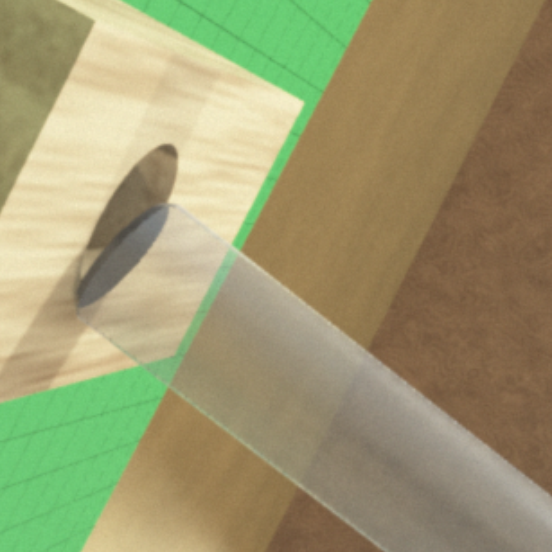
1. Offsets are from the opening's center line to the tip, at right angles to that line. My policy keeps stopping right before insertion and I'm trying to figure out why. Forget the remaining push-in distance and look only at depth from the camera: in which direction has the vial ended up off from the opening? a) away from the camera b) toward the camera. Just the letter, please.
b
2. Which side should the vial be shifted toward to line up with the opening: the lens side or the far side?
the far side
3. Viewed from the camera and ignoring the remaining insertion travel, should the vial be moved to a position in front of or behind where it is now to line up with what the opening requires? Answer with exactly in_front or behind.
behind
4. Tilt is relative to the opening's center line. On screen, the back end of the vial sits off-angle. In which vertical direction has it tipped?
Down
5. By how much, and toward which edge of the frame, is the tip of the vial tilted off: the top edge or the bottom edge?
10.4° toward the top edge
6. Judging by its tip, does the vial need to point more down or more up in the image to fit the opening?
down
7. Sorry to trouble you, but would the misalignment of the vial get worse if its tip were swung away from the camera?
No
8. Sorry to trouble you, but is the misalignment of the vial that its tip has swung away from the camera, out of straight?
No
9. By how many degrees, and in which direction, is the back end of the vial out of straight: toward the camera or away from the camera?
2.3°, away from the camera
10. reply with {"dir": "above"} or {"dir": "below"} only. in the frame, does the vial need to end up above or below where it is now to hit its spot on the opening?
{"dir": "above"}
